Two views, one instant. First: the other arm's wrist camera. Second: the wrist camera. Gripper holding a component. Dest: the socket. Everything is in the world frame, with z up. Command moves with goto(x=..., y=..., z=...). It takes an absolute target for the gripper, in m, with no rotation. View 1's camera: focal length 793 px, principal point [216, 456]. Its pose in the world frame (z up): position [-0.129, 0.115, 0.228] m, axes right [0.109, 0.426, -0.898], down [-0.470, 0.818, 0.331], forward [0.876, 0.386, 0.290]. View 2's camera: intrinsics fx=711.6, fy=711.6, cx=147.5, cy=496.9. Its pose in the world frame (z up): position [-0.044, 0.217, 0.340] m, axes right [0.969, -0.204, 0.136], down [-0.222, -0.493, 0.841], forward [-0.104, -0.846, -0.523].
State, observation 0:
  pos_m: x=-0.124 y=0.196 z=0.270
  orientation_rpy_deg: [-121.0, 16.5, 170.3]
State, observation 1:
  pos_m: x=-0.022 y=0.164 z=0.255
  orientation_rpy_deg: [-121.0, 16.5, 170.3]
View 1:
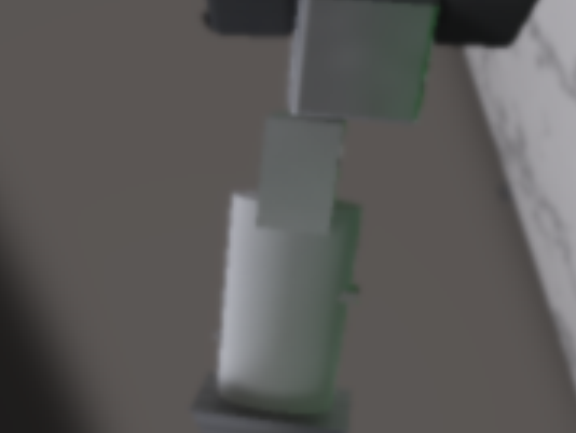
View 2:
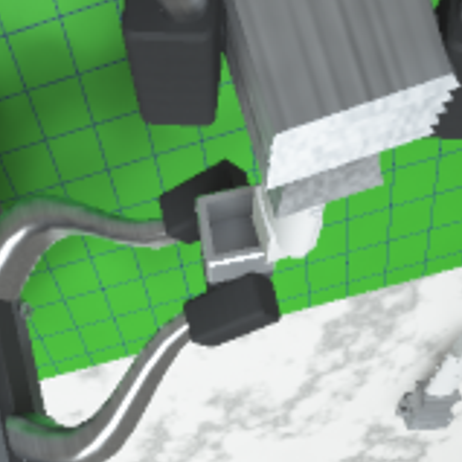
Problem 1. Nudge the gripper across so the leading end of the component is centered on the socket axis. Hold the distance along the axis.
goto(x=-0.030, y=0.166, z=0.251)

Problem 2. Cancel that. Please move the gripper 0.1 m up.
goto(x=-0.022, y=0.164, z=0.355)
